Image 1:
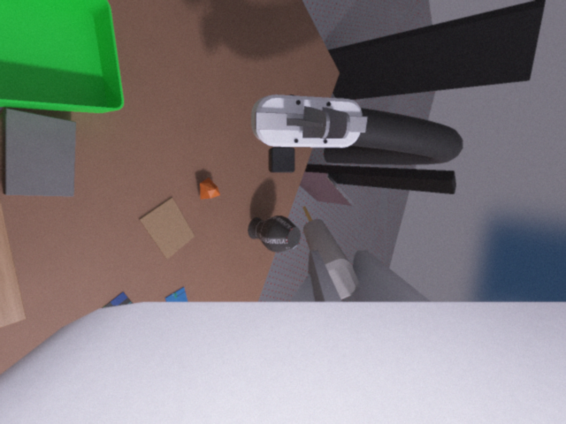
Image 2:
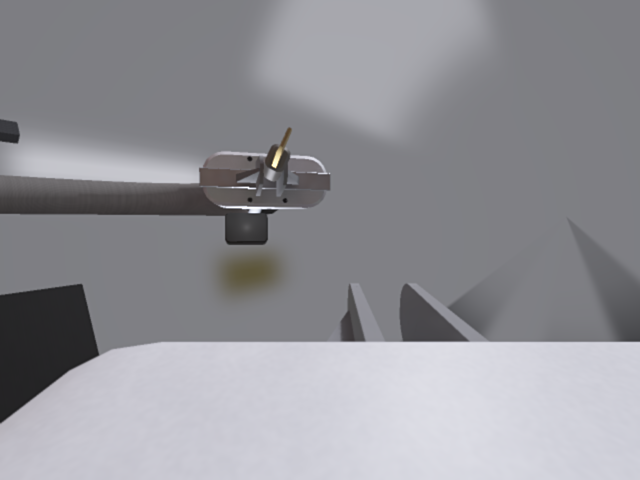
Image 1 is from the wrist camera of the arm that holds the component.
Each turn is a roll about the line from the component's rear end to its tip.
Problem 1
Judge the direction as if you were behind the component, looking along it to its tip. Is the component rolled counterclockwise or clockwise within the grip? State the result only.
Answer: Counterclockwise
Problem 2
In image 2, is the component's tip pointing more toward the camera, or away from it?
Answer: Toward
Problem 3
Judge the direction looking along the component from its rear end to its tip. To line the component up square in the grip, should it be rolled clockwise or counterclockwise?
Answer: Clockwise
